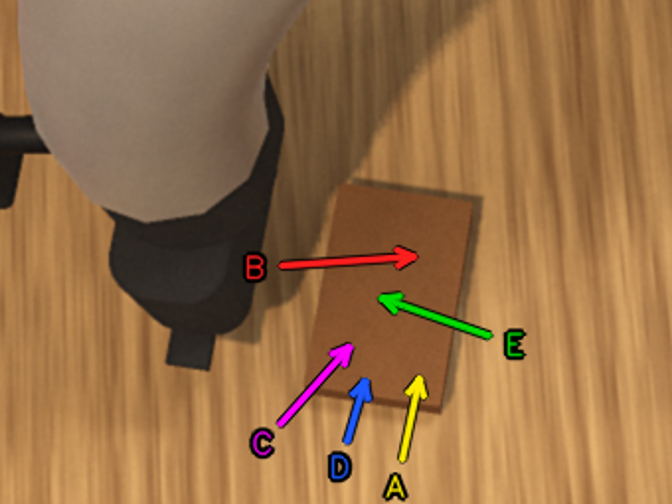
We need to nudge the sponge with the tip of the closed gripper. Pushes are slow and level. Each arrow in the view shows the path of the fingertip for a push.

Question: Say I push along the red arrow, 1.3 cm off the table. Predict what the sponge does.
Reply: It slides, and turns clockwise by about 30° (seen from above).
